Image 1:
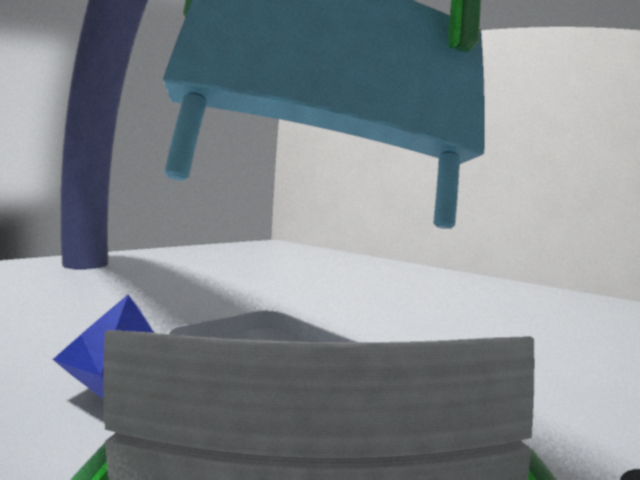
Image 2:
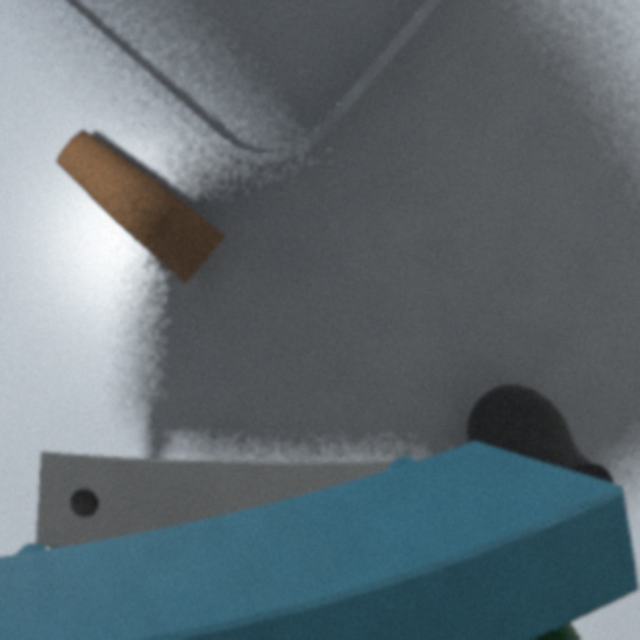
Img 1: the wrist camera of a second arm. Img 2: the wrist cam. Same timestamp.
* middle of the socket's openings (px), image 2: [234, 511]
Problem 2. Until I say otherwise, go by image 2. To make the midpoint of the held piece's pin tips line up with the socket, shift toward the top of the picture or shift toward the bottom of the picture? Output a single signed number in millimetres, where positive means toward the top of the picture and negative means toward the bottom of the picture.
0.1
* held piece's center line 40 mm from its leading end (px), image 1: [349, 7]
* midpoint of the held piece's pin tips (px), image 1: [319, 202]
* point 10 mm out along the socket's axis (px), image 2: [228, 515]
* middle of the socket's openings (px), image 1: [317, 342]
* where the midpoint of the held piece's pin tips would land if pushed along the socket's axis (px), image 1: [317, 342]
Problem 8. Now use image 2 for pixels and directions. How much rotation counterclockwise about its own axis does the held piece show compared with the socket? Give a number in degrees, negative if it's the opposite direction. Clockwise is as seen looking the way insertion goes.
15
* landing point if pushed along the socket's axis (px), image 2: [234, 512]
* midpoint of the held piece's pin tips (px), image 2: [219, 521]
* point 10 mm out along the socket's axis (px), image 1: [318, 275]
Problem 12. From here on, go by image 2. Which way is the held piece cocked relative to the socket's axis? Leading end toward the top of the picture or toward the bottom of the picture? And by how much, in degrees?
up, 10 deg
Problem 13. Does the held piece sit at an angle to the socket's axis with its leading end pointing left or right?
left
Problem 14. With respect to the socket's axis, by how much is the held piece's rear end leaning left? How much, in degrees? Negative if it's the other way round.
-7
